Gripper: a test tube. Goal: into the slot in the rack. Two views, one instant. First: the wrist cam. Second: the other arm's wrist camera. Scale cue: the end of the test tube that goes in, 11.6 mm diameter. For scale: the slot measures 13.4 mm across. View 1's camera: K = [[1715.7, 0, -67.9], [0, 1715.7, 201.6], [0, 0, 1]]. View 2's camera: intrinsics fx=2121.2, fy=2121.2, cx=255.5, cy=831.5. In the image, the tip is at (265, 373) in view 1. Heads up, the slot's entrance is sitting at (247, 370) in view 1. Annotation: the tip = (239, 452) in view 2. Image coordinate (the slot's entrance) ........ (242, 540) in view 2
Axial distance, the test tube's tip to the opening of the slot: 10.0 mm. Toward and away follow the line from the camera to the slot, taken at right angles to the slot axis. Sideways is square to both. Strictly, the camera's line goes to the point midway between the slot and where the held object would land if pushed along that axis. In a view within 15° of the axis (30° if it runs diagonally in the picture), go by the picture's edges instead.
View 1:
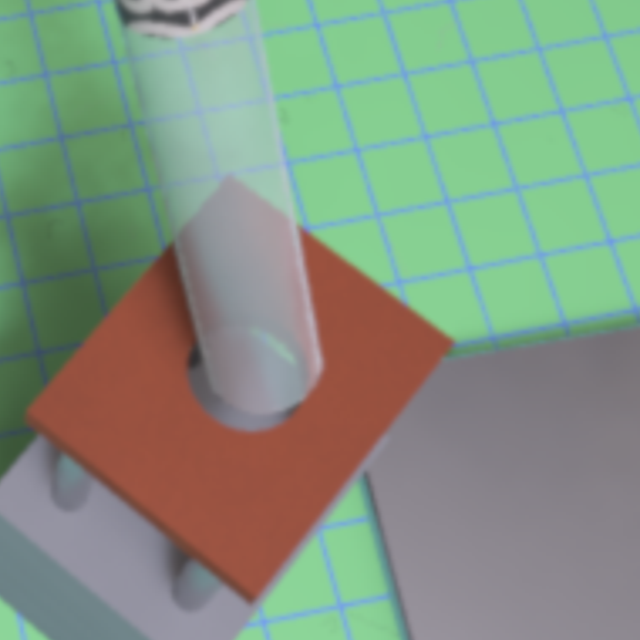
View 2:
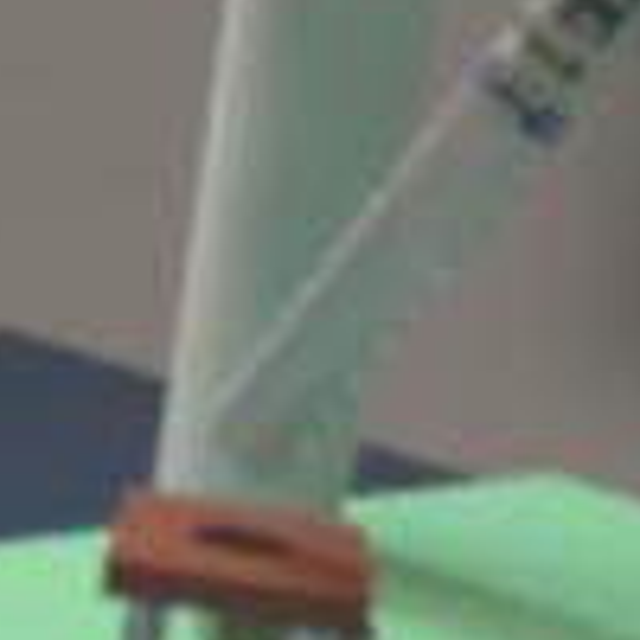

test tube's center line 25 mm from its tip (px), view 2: (368, 290)
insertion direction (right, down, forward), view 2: [-0.16, 0.92, 0.37]
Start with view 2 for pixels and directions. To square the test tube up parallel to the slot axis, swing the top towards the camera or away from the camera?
away
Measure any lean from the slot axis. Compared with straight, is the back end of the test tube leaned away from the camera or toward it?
Toward the camera
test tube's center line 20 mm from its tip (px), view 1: (236, 239)
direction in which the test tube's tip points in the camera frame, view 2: [-0.60, 0.67, 0.44]
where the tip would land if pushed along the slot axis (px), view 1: (249, 399)
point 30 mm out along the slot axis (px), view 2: (283, 290)
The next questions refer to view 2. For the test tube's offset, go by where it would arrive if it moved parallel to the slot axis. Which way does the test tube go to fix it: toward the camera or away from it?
Toward the camera, 2 mm.
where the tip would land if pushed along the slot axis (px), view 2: (226, 533)
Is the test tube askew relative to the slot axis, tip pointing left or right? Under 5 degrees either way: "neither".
left
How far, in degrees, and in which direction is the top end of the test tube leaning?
28.0° to the right
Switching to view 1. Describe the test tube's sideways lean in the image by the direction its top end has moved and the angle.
Left, 26.6°
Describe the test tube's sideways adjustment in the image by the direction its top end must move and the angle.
Right, 26.6°
